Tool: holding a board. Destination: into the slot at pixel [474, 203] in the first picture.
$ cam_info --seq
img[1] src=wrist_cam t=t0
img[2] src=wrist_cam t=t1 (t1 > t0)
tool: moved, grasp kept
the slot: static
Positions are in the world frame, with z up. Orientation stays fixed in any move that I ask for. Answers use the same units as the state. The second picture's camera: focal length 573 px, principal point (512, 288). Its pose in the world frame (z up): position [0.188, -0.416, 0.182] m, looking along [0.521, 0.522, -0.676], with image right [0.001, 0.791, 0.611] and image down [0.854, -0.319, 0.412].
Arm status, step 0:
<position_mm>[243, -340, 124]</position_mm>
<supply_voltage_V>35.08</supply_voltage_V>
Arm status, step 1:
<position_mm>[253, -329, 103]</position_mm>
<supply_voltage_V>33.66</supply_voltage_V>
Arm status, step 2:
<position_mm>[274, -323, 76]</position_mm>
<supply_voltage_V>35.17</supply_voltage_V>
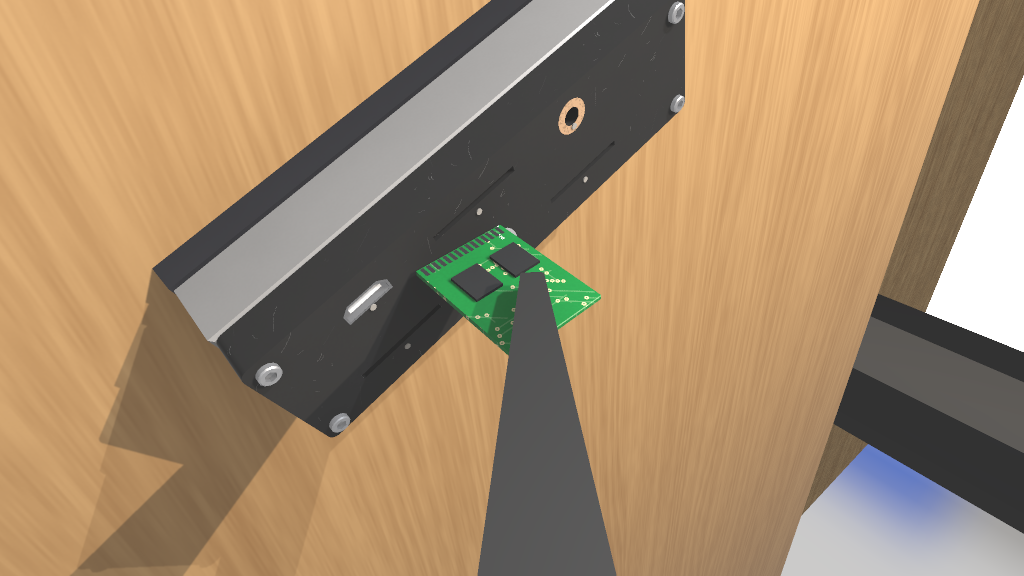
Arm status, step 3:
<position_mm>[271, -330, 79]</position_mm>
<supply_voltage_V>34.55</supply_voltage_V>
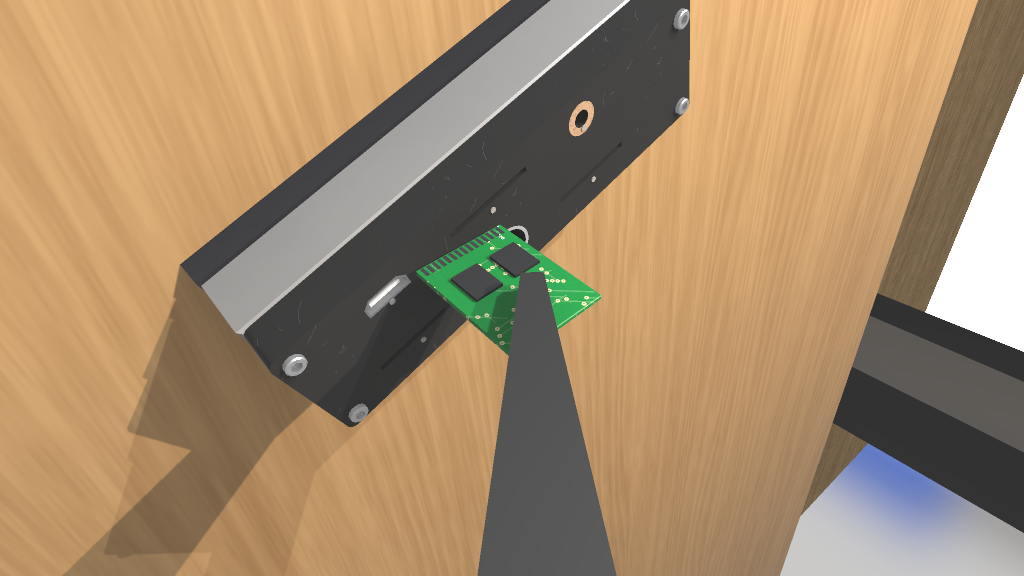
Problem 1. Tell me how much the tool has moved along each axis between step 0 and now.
[28, 10, -45]
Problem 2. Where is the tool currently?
[271, -330, 79]
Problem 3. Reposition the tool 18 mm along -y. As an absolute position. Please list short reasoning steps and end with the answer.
Now at [271, -330, 79]
Move by [0, -18, 0]
x: 271 + 0 = 271
y: -330 - 18 = -348
z: 79 + 0 = 79
=> [271, -348, 79]
